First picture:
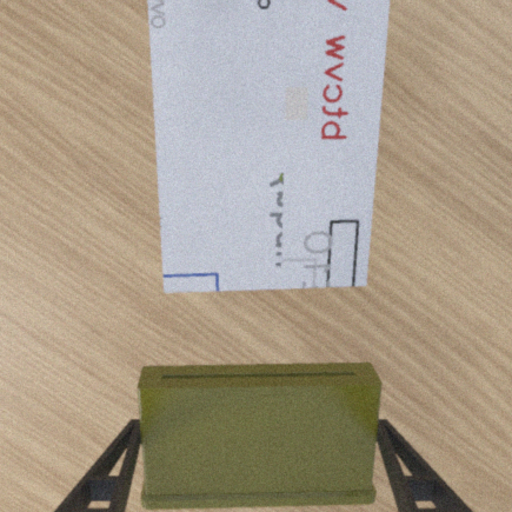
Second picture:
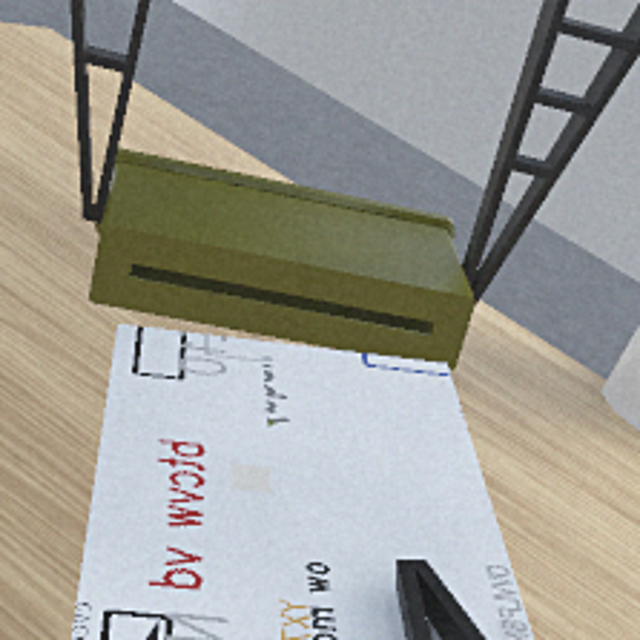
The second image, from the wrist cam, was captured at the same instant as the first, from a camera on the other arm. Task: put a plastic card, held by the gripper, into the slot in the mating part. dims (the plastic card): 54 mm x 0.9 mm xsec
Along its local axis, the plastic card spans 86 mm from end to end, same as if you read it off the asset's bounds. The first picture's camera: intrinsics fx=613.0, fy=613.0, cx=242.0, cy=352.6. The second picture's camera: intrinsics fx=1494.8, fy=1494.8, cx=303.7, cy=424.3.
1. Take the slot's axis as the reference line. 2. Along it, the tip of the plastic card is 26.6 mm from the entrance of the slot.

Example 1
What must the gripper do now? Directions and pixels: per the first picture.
Turn the plastic card 4° clockwise, as seen from its tail end. Move the plastic card 2 mm to the left and 3 mm further from the camera. Then push it straight in.
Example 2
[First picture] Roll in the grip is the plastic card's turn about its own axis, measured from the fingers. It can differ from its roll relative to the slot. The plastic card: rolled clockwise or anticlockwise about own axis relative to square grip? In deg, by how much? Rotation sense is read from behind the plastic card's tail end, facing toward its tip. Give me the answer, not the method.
Clockwise, 9°
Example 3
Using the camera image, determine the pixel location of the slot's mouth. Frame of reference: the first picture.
[258, 374]
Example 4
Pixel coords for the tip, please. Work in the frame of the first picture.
[266, 289]
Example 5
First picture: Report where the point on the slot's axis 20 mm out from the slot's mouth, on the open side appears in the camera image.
[259, 309]
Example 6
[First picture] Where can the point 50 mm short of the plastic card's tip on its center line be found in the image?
[269, 83]
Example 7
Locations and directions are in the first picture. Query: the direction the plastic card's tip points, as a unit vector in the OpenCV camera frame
[0.00, 0.92, 0.40]
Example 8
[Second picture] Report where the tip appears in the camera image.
[284, 345]
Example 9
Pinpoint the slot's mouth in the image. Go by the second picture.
[283, 300]
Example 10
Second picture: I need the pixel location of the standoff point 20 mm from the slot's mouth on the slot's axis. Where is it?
[288, 346]
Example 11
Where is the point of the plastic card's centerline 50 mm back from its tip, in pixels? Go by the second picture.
[298, 502]
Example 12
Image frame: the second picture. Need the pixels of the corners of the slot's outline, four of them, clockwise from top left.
[131, 264], [433, 323], [430, 334], [129, 276]
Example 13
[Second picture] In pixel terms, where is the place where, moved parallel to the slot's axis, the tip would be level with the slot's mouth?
[278, 283]
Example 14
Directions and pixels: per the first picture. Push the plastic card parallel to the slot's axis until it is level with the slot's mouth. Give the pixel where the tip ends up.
[265, 379]
